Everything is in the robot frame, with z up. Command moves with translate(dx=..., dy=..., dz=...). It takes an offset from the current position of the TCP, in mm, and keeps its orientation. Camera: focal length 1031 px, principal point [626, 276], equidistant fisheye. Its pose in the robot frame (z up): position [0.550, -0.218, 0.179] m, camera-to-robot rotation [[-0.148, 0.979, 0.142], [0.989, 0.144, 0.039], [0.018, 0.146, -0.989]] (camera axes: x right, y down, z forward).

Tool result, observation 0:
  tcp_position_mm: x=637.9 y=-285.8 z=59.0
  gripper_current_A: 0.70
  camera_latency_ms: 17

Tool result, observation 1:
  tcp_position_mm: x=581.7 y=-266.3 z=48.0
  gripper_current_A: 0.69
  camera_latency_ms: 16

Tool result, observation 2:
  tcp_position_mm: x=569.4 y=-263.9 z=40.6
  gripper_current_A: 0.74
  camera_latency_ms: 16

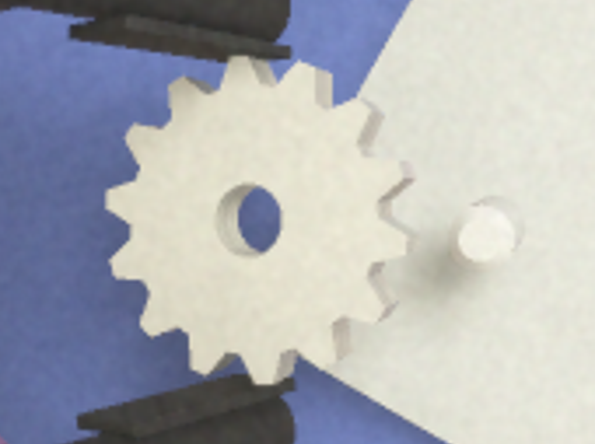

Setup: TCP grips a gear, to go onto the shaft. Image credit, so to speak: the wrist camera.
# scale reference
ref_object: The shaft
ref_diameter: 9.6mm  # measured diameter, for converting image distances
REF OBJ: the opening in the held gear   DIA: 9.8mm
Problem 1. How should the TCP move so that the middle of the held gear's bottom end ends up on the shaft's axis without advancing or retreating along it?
translate(dx=-0.8, dy=29.7, dz=0.0)
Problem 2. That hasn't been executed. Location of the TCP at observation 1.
x=581.7 y=-266.3 z=48.0
